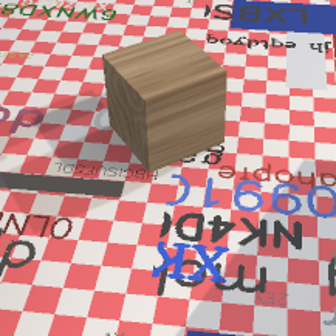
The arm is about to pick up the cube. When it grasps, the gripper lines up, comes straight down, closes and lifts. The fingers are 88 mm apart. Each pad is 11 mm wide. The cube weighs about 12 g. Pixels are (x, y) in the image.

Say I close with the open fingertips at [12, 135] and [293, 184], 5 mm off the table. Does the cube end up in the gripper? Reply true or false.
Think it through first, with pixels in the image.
Way in: clear.
The fingers overlap it by 22 mm from their tips.
They meet a corner or a slope.
That's too steep for friction to hold.
Answer: false
